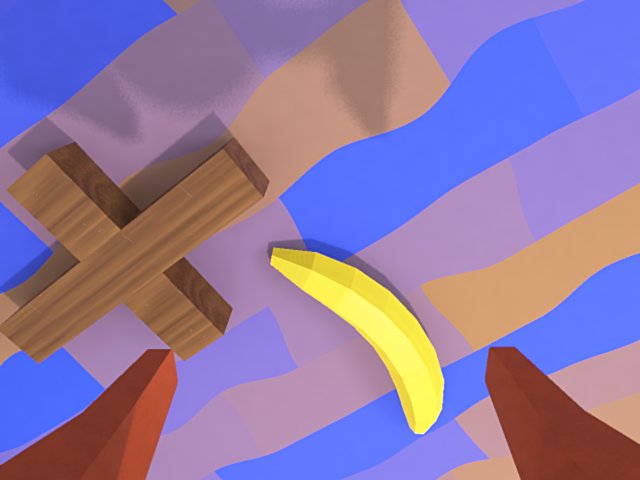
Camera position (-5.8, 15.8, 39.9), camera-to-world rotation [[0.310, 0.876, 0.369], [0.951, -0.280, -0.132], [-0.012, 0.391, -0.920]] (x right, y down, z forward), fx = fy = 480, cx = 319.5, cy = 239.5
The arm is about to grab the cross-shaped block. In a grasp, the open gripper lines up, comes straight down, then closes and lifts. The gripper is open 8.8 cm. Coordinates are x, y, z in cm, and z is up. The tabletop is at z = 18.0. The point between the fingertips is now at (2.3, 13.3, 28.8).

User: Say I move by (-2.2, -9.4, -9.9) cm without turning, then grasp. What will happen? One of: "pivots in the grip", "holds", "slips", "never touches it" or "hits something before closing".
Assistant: holds
